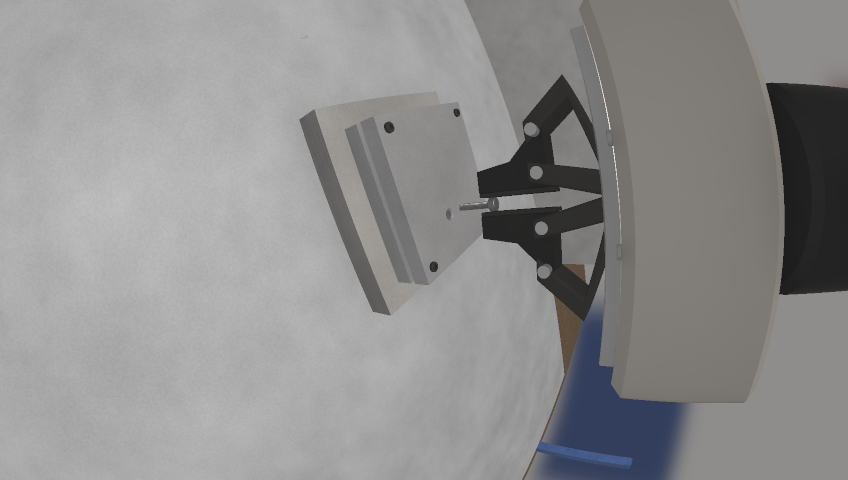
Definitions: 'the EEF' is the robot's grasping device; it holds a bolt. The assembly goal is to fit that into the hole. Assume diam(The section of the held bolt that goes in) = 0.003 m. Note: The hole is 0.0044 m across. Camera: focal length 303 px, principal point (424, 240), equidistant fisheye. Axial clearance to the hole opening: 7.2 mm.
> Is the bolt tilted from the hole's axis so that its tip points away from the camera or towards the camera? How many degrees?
Towards, 3°
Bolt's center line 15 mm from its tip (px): (492, 204)
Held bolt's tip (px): (460, 207)
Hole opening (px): (449, 214)
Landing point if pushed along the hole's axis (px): (446, 208)
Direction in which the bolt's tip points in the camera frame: [-0.80, 0.03, 0.60]
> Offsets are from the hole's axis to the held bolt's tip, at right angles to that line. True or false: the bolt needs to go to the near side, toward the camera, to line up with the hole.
False
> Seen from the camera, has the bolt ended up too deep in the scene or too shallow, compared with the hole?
Too shallow
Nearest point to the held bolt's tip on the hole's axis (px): (463, 213)
